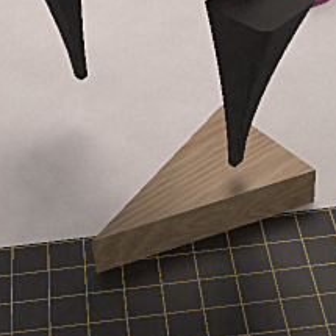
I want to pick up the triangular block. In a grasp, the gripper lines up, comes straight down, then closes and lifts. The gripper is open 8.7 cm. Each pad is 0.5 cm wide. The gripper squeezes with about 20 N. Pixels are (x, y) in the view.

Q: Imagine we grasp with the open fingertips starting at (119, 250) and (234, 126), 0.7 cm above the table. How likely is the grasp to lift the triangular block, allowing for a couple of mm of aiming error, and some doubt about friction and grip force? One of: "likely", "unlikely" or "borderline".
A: unlikely
